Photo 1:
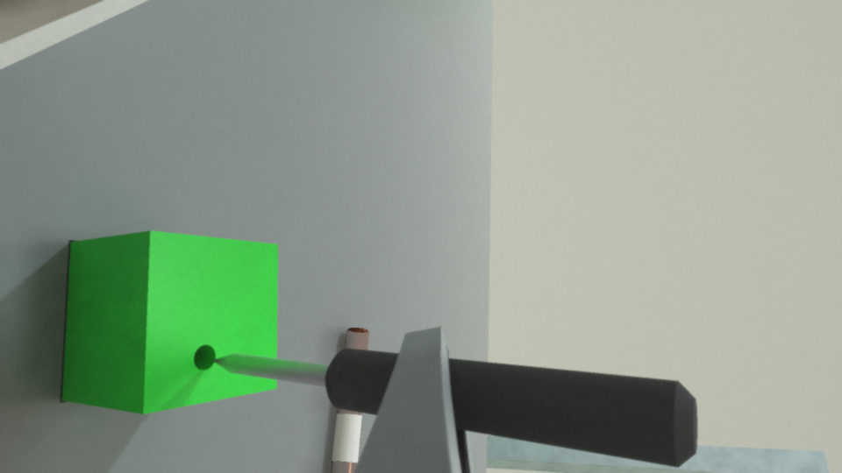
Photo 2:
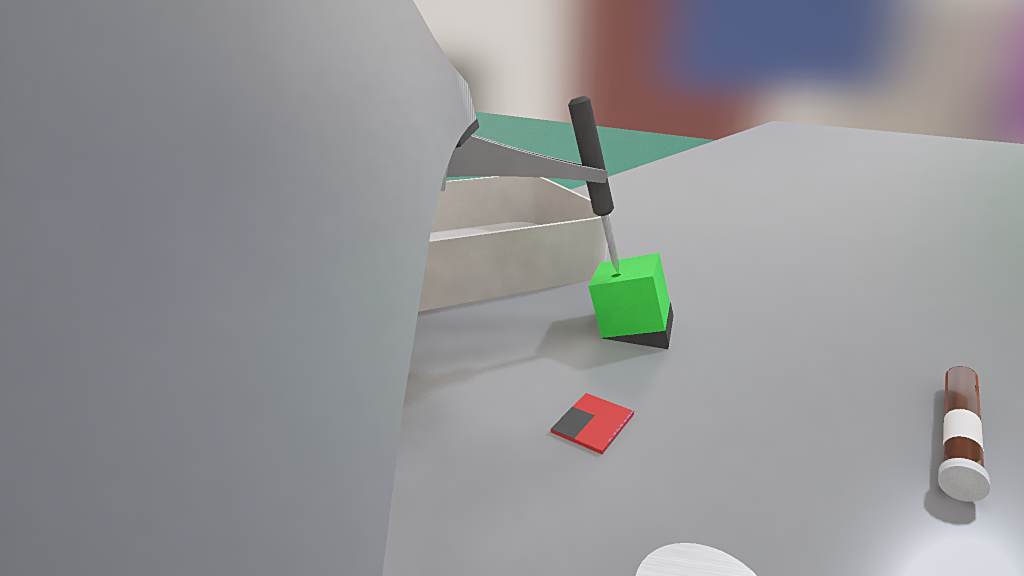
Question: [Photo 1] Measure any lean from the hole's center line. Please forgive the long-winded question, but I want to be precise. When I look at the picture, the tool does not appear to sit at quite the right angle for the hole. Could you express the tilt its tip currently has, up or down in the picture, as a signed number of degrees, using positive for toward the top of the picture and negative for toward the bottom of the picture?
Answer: +2.5°

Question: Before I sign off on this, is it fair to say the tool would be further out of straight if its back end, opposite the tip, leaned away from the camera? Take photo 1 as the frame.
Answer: Yes

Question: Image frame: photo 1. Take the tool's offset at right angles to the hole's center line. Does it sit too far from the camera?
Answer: Yes.

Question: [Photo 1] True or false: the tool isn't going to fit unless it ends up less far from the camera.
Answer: True
